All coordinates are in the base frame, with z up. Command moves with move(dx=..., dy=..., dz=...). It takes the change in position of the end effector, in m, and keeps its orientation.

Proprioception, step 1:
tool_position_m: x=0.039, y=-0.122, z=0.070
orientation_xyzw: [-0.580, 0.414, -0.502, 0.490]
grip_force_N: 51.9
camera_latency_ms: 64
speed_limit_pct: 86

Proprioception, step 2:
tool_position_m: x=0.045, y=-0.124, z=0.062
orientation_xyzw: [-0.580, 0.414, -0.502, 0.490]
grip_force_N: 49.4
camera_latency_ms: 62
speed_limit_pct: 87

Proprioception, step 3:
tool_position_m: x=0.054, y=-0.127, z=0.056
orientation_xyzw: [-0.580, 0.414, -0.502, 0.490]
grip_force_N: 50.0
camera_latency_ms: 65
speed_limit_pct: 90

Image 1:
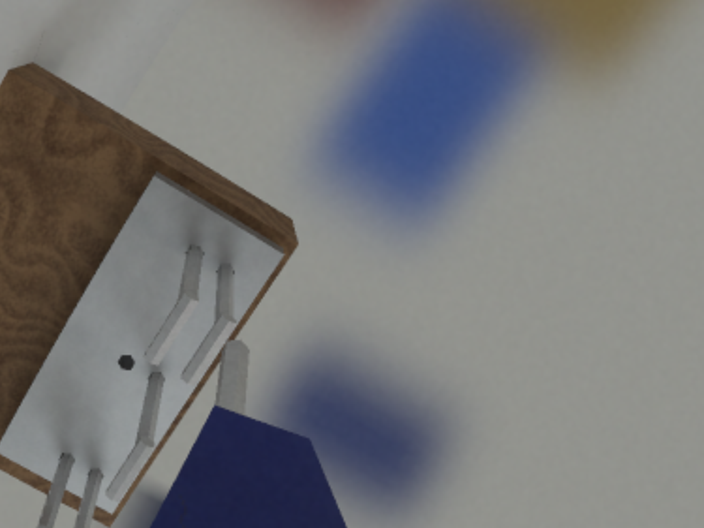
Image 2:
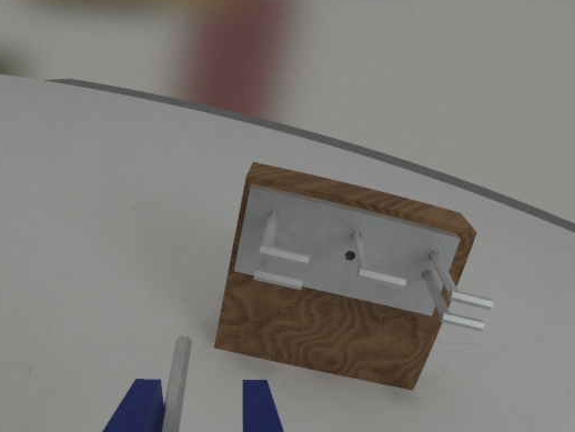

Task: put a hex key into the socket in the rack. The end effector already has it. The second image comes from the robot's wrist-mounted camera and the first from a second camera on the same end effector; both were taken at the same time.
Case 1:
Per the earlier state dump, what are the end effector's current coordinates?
x=0.054, y=-0.127, z=0.056
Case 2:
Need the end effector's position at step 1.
x=0.039, y=-0.122, z=0.070
